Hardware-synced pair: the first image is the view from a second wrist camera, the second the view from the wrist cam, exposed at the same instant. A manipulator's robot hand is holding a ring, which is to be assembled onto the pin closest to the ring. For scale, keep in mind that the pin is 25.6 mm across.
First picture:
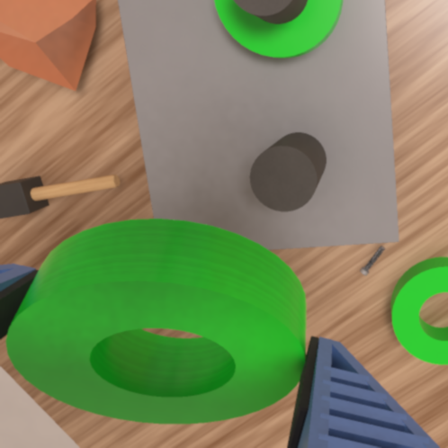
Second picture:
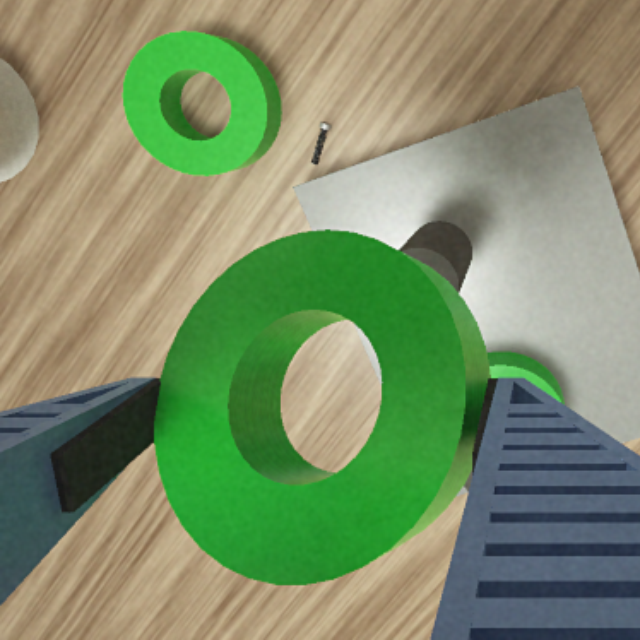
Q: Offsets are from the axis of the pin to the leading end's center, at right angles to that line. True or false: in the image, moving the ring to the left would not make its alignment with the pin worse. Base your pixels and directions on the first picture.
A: False
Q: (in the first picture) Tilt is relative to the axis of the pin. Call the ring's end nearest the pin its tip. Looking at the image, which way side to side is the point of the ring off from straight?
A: Left
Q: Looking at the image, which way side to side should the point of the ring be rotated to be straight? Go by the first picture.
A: Right
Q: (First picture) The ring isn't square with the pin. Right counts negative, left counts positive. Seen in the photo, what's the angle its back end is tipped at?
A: -5°
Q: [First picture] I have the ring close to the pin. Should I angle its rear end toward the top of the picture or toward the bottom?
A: Top
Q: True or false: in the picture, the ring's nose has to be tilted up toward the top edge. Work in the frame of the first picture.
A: False
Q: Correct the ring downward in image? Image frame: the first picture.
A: No
